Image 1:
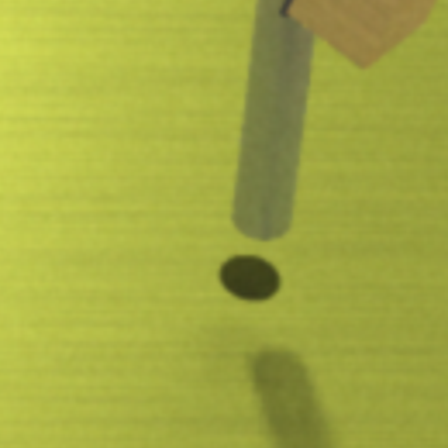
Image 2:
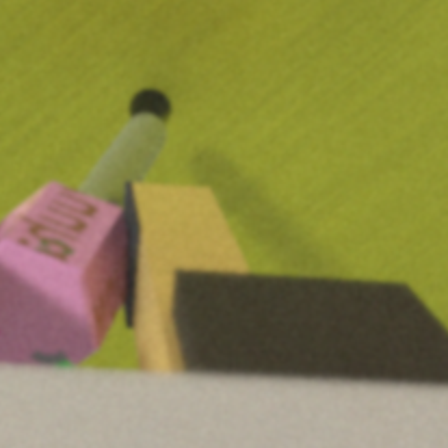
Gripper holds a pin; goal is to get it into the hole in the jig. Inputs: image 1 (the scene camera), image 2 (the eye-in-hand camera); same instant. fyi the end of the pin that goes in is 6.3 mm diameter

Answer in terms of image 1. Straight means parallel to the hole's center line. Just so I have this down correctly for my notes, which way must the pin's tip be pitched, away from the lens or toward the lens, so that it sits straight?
Away

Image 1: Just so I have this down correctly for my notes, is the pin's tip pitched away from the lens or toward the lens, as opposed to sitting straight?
Toward

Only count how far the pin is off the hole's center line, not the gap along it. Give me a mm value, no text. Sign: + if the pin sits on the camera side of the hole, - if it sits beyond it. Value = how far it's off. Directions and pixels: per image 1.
1

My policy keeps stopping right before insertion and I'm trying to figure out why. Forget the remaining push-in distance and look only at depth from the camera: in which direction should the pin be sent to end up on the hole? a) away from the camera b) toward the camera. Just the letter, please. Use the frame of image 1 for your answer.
a

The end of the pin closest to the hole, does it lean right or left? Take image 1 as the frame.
It leans right.

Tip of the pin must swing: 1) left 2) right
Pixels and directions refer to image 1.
1
